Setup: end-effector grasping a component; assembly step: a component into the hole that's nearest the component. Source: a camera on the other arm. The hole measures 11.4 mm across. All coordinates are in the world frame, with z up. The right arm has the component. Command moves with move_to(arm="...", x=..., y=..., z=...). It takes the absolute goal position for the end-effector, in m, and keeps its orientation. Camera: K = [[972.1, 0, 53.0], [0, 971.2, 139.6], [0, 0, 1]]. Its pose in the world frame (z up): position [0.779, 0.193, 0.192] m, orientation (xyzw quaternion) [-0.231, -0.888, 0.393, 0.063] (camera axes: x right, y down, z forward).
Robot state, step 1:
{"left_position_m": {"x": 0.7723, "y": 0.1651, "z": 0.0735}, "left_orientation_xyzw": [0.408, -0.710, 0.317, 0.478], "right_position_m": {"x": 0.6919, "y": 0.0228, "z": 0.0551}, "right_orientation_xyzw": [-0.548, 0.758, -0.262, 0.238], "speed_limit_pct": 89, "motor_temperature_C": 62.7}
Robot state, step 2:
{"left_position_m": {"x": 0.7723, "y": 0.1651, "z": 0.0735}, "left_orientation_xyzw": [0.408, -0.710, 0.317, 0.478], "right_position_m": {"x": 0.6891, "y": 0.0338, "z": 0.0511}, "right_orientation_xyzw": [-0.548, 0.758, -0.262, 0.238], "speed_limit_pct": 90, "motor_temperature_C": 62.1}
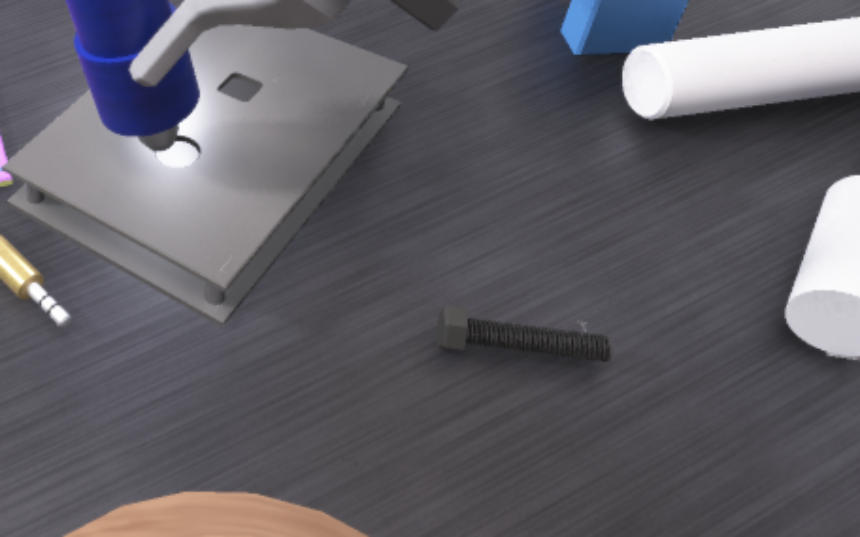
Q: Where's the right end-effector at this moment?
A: {"x": 0.6891, "y": 0.0338, "z": 0.0511}

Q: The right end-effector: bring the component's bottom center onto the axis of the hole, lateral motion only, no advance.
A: move_to(arm="right", x=0.6851, y=0.0351, z=0.0511)

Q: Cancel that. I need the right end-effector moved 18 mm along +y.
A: move_to(arm="right", x=0.6891, y=0.0518, z=0.0511)
